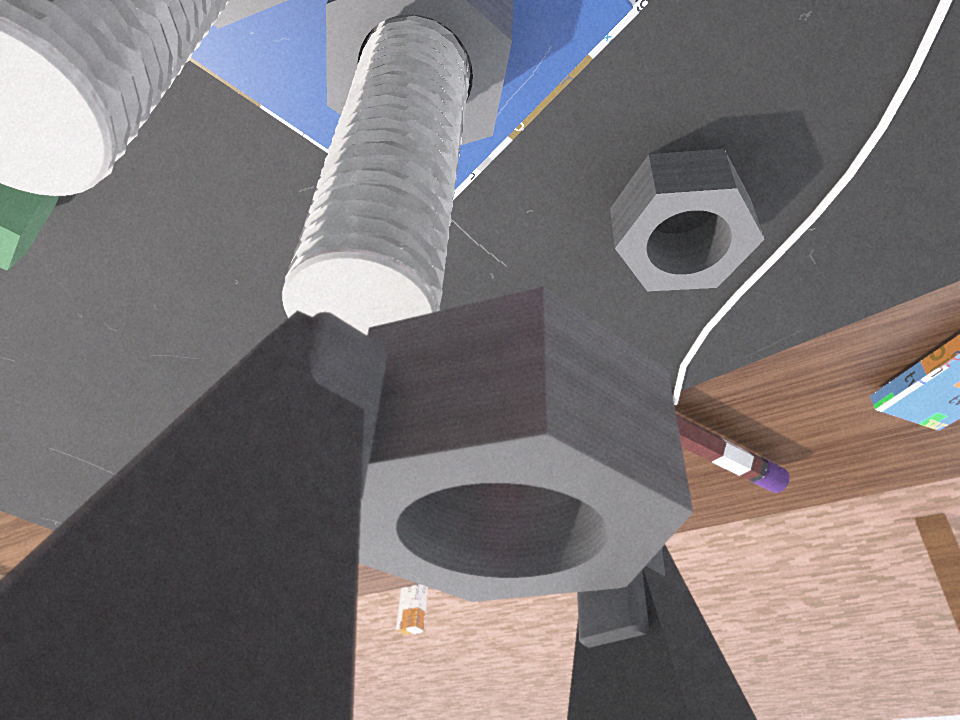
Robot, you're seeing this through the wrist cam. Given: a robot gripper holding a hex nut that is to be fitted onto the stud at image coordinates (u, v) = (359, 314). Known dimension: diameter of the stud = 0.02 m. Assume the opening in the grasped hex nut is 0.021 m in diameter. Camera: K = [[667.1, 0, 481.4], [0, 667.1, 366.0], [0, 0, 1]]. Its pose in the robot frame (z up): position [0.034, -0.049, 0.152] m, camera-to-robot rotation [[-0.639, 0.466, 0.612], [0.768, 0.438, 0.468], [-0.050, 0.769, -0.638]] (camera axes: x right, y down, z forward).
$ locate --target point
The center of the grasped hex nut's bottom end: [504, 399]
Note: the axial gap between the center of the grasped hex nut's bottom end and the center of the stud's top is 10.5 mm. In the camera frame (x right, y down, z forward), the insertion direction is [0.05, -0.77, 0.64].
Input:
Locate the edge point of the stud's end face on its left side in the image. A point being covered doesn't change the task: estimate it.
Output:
[286, 304]
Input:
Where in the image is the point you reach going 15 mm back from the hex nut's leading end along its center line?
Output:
[502, 517]
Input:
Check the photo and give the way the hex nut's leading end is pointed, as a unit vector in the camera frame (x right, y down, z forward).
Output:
[0.04, -0.77, 0.64]
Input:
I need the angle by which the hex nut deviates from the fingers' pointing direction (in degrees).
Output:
0°
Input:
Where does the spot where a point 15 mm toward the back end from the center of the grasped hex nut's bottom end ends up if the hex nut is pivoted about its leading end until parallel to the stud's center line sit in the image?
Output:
[500, 517]
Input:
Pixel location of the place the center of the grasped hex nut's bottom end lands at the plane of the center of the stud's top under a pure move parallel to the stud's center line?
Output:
[507, 332]
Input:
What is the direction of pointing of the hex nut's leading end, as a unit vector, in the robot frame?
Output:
[0.01, -0.01, -1.00]
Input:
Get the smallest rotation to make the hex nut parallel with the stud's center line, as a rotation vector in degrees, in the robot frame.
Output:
[0, 0, 0]
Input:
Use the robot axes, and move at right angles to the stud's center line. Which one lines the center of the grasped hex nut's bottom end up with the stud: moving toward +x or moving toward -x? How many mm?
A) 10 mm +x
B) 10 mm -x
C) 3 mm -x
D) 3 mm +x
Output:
A
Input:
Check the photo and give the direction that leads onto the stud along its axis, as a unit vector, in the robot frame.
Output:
[0.00, 0.00, -1.00]
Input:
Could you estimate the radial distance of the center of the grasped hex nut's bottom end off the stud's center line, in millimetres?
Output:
18 mm
